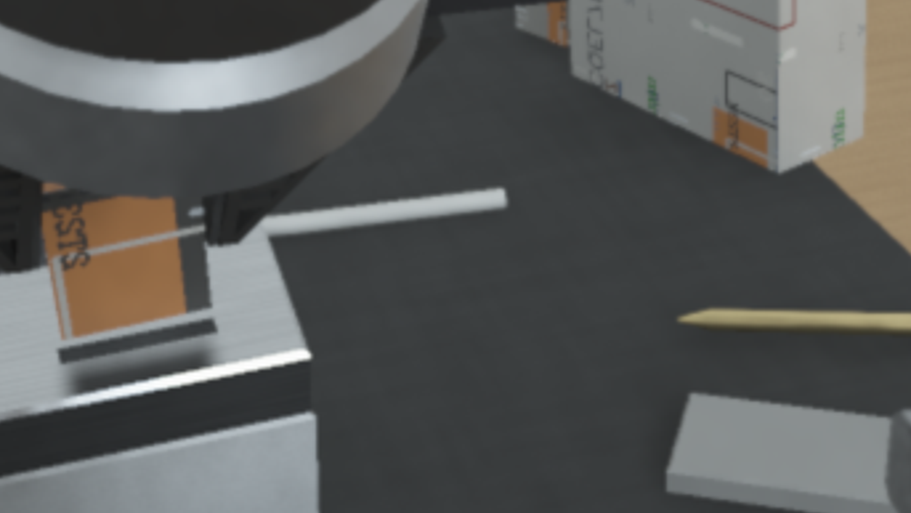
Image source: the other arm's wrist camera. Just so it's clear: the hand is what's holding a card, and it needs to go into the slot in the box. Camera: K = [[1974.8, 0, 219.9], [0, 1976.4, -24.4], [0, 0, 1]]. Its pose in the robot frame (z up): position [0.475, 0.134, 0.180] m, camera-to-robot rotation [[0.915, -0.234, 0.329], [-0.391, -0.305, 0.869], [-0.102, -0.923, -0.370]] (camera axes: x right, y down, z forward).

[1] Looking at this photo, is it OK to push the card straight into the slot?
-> Yes. It's lined up and straight, so slide it straight in.
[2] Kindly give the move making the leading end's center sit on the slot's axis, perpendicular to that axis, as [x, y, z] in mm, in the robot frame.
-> [-0.1, 0.0, 0.0]
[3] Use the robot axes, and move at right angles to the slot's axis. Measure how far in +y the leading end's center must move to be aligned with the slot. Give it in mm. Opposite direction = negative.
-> 0.0
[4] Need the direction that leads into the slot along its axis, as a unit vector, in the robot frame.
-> [0.05, 0.25, -0.97]
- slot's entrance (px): (137, 340)
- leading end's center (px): (136, 320)
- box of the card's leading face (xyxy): [59, 299, 212, 341]
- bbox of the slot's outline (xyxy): [56, 317, 218, 364]
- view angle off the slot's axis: 43°
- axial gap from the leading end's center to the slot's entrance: 4.5 mm
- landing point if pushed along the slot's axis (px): (138, 340)
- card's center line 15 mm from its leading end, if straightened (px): (129, 251)
